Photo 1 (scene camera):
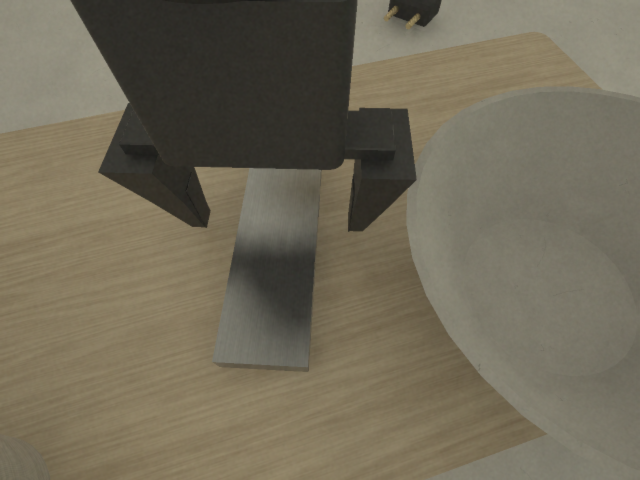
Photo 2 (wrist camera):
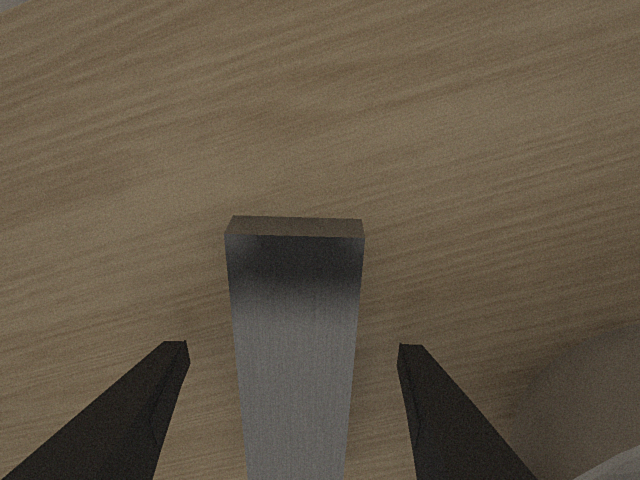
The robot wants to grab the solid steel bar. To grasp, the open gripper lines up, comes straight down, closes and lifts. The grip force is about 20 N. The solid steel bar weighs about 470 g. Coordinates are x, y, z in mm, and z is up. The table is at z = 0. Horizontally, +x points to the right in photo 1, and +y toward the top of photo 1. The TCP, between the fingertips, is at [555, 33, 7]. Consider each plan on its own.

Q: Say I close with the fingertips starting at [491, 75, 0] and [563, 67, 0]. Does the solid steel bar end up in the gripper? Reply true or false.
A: false

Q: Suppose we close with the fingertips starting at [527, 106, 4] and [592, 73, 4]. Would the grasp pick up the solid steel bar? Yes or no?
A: No

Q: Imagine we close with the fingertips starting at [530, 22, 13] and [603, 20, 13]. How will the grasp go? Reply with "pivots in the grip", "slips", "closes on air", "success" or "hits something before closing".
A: hits something before closing

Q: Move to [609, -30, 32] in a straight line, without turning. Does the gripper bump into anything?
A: Yes.

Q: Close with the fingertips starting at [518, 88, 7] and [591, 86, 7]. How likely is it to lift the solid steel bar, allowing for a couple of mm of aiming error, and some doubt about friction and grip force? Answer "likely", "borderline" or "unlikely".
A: borderline
